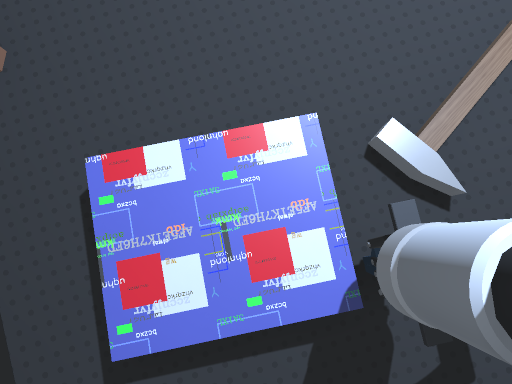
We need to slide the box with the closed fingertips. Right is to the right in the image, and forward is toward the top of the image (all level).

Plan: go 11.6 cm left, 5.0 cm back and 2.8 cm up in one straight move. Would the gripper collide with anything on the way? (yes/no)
yes
